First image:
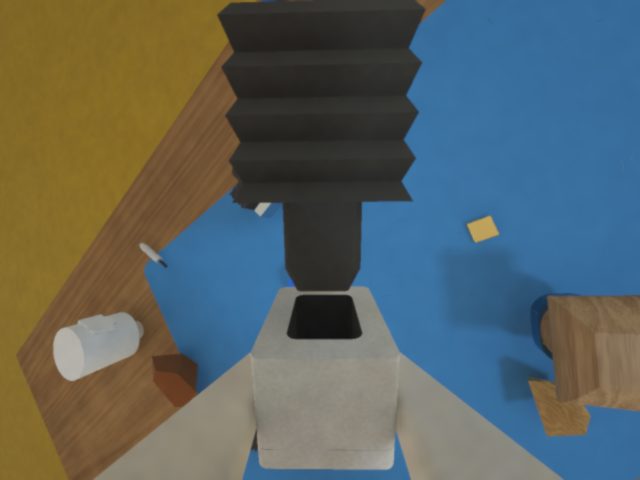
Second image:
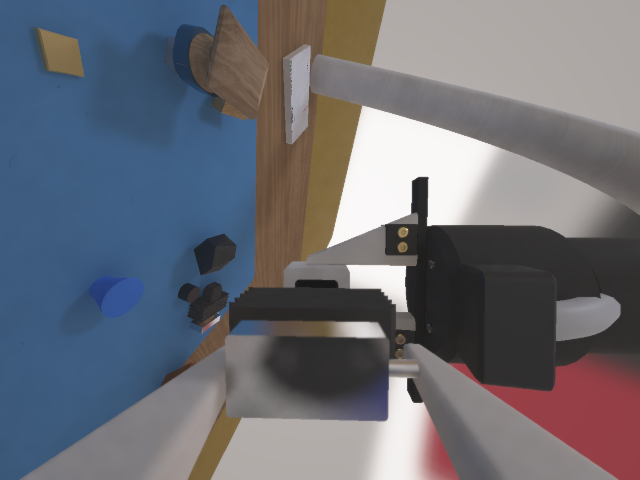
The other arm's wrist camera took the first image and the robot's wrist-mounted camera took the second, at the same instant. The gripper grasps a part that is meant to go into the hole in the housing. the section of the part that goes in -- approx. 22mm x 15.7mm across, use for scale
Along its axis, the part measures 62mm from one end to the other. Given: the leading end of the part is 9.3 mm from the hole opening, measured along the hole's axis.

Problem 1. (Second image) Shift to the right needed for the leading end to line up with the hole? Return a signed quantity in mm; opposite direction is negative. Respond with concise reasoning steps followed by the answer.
Leading end at [316, 300], hole at [316, 295]
Gap along the axis ≈ 9.3 mm
Pushed straight in, it lands at [316, 295]
Its miss has a component of 0.3 px to the right
Scale that way ≈ 1.9 px/mm
Offset = 0.3 / 1.9 = 0.2 mm
So: -0.2
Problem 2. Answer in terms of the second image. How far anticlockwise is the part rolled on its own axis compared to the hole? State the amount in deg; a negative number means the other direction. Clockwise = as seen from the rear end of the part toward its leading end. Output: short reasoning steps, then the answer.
Across its leading end, its midline runs from [299, 300] to [332, 301]
Matched to the hole, that would run from [299, 300] to [332, 301]
So it's rolled about 0°
So: 0
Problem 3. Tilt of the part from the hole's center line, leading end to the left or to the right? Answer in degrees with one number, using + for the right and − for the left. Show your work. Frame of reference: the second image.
Leading end at [316, 300]
50 mm back along its center line: [309, 352]
If it were straight, that would be at [309, 353]
The difference has a component of 0.2 px to the left
At about 3.54 px/mm, that's 0.2 / 3.54 = 0.1 mm
Its rear end leans asin(0.1 / 50) = 0° that way
So: 0
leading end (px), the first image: [322, 278]
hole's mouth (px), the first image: [324, 312]
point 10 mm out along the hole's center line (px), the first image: [323, 275]
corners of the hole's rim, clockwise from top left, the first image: [296, 294], [351, 294], [364, 339], [284, 339]
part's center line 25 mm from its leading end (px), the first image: [322, 174]
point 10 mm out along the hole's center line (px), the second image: [315, 300]
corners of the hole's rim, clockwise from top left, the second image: [294, 279], [338, 279], [338, 311], [294, 310]
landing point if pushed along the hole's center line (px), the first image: [323, 313]
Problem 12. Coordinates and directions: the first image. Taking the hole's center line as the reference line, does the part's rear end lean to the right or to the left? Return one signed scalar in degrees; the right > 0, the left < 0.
0
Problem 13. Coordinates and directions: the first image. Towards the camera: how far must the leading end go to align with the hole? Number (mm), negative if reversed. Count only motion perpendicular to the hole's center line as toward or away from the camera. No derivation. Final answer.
-0.1
